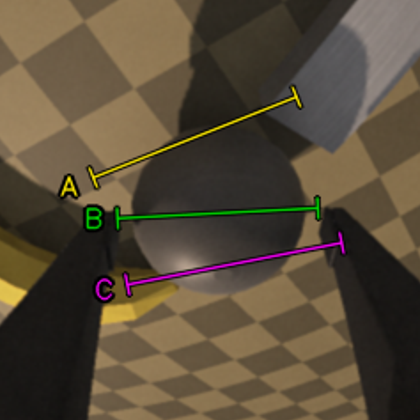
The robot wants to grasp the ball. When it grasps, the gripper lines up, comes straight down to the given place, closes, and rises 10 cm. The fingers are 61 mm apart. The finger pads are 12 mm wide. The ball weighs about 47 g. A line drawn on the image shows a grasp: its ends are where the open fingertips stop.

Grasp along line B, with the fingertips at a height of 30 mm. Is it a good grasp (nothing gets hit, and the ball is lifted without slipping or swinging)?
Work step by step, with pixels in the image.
Open fingertips: [117, 218] and [317, 208]
Way in: clear.
The fingers overlap it by 23 mm from their tips.
Width at the pads: 51 mm
Once gripped, the pads press on it about 10° from head-on.
Weight: about 47 g
Center of mass: [218, 210], 2 mm horizontally from the middle of where it's gripped
The pads can hold that.
Answer: Yes.
